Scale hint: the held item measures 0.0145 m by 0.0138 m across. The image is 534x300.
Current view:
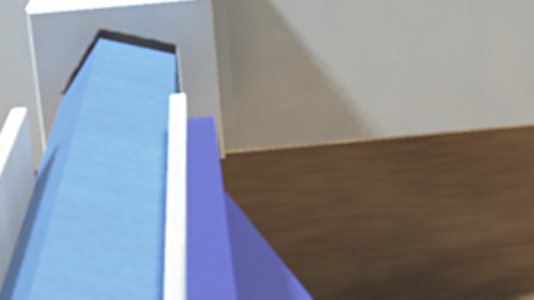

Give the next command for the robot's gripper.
It's lined up and straight, so guide it straight in.
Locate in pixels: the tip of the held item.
(126, 95)
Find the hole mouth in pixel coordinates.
(127, 86)
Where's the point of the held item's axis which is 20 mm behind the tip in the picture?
(112, 185)
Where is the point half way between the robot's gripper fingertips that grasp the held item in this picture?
(106, 172)
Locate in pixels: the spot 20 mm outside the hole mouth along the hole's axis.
(114, 171)
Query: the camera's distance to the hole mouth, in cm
10.6 cm
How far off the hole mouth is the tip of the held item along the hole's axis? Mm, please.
2.7 mm
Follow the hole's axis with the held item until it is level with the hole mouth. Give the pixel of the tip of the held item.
(127, 86)
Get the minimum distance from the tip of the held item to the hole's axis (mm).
0.1
